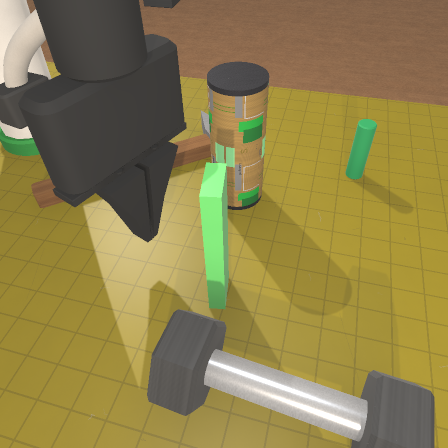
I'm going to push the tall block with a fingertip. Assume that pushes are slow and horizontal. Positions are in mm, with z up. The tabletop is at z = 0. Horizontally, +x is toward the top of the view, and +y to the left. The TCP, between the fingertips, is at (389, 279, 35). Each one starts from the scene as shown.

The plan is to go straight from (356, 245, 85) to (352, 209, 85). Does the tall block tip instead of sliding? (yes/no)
yes

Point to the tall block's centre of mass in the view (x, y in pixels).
(216, 244)

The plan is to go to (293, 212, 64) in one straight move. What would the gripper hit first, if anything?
The tall block

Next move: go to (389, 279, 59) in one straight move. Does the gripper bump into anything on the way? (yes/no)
no
